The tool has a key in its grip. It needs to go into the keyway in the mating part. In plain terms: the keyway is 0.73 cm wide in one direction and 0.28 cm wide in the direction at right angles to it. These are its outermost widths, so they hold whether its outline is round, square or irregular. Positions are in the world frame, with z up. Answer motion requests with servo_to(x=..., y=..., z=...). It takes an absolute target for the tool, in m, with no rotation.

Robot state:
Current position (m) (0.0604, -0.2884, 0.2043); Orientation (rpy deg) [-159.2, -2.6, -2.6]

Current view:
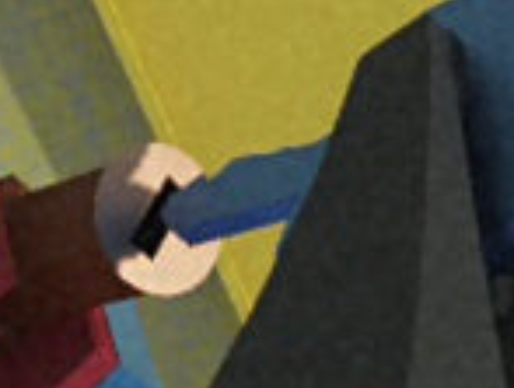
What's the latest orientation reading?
[-159.2, -2.6, -2.6]
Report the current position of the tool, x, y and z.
(0.0604, -0.2884, 0.2043)
